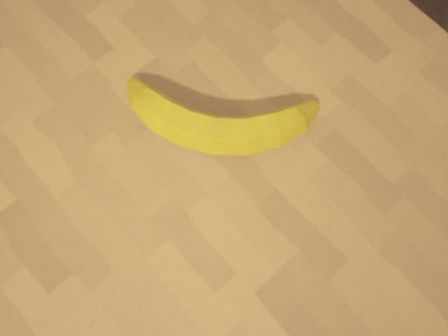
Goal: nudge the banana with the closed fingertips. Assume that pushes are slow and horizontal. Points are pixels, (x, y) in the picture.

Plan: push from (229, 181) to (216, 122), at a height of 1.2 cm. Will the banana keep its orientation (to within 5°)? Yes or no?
Yes
